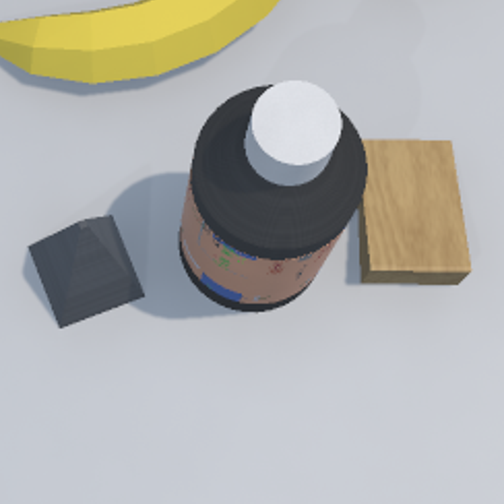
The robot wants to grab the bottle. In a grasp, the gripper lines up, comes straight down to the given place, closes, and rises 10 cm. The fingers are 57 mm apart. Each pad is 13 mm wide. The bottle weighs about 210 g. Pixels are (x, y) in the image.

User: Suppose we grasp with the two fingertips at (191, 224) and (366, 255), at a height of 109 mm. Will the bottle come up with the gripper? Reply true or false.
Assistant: false
